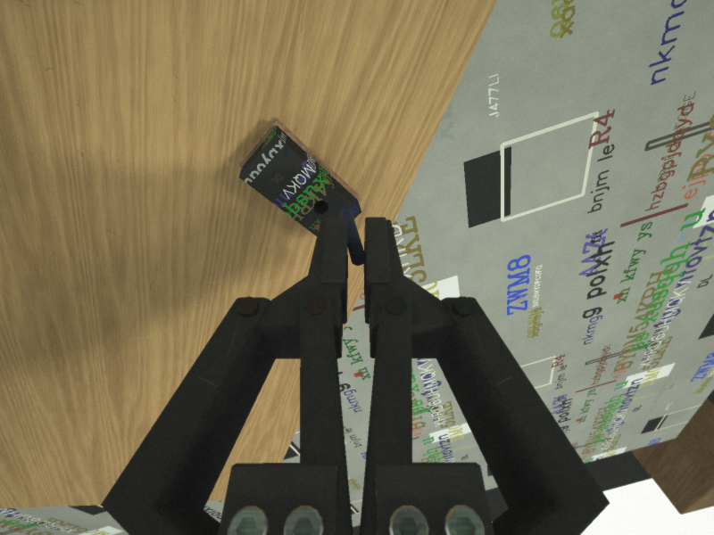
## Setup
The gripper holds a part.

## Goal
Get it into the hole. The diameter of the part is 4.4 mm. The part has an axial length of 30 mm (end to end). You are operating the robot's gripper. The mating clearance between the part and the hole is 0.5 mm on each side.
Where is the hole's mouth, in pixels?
[321, 207]
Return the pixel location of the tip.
[345, 211]
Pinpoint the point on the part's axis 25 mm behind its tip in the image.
[356, 251]
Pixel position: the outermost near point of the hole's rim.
[319, 201]
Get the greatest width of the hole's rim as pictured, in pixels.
14 px
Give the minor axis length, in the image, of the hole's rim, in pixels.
13 px
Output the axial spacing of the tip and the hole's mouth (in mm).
9.8 mm
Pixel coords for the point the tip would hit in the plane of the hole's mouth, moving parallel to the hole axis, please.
[342, 199]
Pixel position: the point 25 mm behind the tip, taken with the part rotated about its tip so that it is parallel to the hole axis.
[355, 251]
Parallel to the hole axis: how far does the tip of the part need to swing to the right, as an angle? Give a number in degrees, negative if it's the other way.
0.6
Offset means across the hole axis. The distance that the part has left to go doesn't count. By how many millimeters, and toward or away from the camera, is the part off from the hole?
1.7 mm toward the camera.
